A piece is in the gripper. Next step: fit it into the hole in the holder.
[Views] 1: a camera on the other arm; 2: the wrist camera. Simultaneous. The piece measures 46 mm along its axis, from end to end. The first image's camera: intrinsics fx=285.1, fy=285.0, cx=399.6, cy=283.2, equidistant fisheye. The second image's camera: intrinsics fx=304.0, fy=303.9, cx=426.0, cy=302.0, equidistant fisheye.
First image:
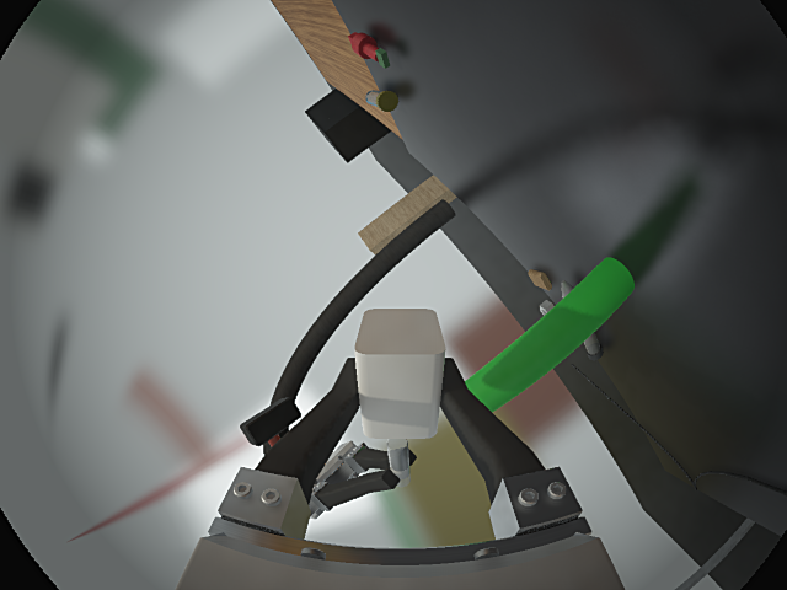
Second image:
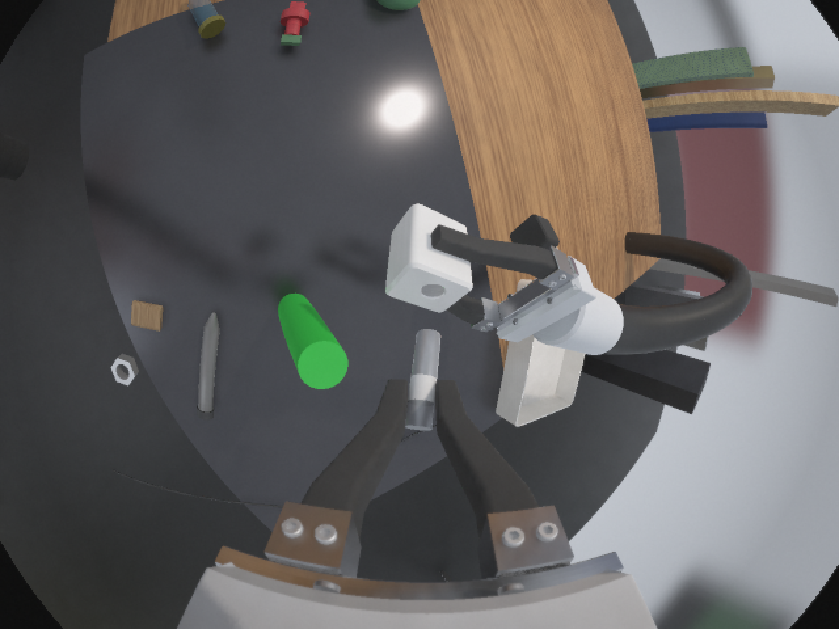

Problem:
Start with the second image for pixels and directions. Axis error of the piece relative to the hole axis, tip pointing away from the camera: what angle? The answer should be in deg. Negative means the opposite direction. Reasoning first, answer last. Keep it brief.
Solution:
If it were straight, the piece would be seen about 63° from end-on
It's seen about 64° from end-on
Its back end leans 64 - 63 = 1° away from the camera, so its tip points toward the camera
Final answer: -1
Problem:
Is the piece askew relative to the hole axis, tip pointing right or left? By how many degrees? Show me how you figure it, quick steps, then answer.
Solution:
Tip at [428, 333]
30 mm back along its center line: [422, 393]
If it were straight, that would be at [428, 393]
The difference has a component of 6.4 px left
At about 2.26 px/mm, that's 6.4 / 2.26 = 2.8 mm
Its back end leans asin(2.8 / 30) = 5° that way, so its tip points right
Final answer: right, 5 degrees
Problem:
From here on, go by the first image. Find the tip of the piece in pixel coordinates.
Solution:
[397, 442]
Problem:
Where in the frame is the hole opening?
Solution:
[396, 413]
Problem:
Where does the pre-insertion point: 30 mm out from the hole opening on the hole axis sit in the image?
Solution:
[397, 450]
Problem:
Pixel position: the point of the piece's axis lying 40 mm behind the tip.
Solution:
[401, 475]
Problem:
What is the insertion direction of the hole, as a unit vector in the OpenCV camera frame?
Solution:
[0.00, -0.95, -0.32]
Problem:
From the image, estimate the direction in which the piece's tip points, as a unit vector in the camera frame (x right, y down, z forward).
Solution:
[-0.05, -0.92, -0.39]
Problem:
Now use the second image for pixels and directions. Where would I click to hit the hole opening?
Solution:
[432, 291]
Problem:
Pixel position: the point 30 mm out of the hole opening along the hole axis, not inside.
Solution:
[432, 343]
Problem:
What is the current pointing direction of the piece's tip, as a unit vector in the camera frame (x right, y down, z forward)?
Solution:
[0.10, -0.84, 0.53]
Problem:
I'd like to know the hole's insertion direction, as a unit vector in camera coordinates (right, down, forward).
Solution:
[0.01, -0.84, 0.54]
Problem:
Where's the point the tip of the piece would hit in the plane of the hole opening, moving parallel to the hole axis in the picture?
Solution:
[429, 290]
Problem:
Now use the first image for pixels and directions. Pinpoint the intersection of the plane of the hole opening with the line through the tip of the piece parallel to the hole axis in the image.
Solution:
[396, 410]
